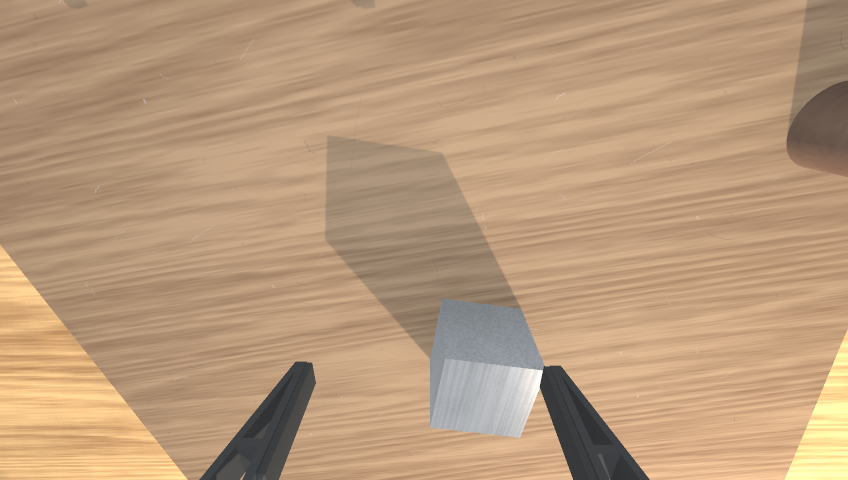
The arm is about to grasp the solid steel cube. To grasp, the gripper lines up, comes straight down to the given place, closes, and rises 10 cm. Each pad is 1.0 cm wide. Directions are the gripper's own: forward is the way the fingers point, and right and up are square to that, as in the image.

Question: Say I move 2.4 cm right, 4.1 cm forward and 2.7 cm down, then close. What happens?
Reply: It's held firmly, and lifts cleanly.

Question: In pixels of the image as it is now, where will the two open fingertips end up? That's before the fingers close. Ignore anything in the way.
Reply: [398, 348] and [557, 350]

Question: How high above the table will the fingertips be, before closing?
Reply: 1.5 cm
